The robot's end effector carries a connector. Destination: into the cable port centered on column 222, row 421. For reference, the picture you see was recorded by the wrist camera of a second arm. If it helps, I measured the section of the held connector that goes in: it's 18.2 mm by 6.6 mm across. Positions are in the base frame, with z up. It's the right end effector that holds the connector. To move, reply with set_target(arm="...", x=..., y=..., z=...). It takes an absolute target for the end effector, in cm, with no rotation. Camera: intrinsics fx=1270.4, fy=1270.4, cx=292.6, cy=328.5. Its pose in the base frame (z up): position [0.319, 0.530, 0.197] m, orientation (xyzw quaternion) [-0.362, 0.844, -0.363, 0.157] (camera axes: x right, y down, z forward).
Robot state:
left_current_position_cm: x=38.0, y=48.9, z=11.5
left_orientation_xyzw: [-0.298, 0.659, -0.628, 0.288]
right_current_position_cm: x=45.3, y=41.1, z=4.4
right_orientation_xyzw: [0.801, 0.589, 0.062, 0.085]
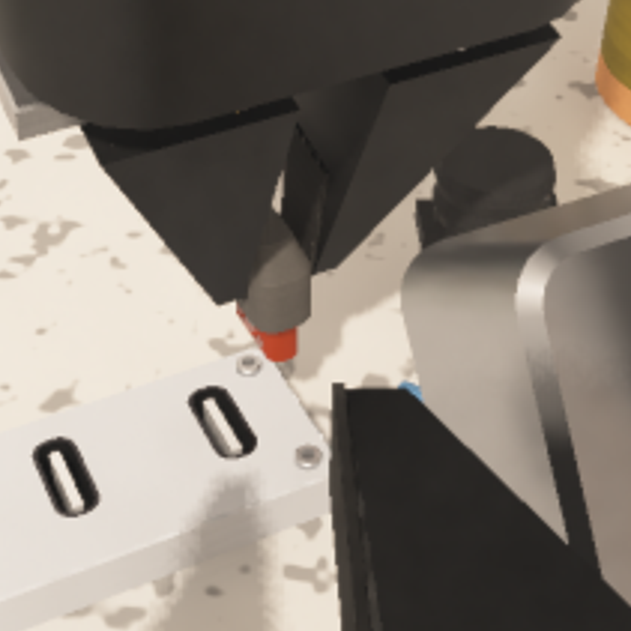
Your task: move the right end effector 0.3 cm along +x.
set_target(arm="right", x=45.6, y=41.1, z=4.4)

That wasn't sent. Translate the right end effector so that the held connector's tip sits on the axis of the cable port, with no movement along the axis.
set_target(arm="right", x=45.2, y=42.4, z=4.4)

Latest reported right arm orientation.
[0.801, 0.589, 0.062, 0.085]
